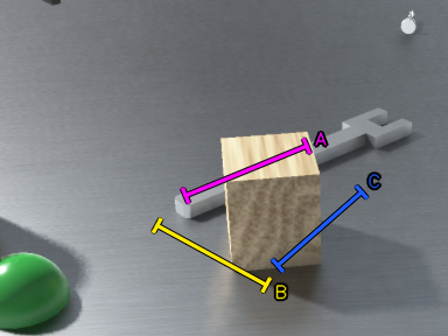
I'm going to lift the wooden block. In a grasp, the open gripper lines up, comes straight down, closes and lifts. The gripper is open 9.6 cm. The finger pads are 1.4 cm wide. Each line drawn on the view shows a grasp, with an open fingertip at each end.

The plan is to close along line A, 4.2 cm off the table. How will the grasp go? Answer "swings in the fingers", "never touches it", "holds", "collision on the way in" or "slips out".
slips out
